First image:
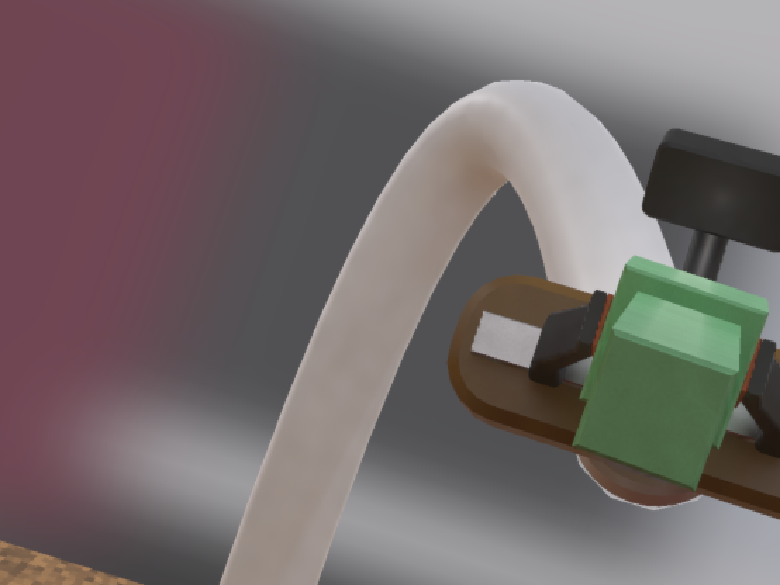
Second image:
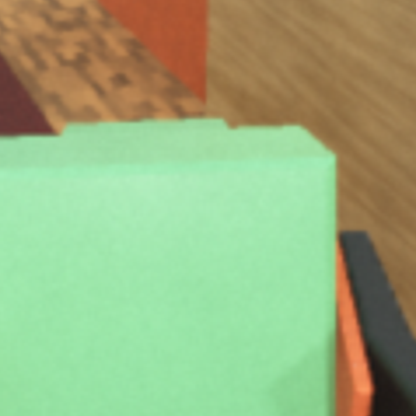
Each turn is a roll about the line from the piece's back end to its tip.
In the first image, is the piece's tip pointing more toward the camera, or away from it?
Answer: toward
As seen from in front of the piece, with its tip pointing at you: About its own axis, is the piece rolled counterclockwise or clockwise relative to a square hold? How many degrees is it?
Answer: clockwise, 3°
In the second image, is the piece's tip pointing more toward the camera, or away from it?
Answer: away
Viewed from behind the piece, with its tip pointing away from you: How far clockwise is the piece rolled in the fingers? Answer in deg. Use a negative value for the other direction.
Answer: -3
